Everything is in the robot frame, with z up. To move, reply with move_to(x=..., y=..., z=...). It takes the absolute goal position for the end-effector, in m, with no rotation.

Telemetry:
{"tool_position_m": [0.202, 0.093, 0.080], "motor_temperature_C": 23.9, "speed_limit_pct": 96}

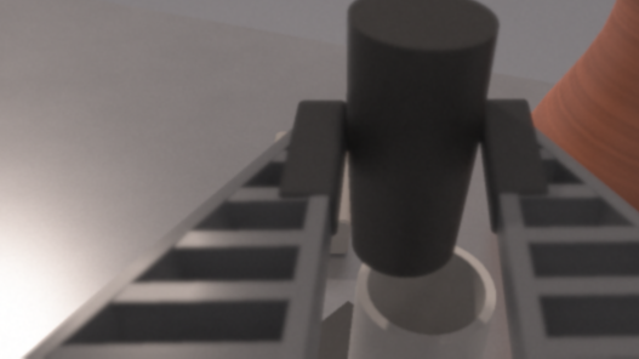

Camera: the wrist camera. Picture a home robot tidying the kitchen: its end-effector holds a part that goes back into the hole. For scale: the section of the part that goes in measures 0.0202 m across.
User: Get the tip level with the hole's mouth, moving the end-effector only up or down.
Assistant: move_to(x=0.202, y=0.093, z=0.068)
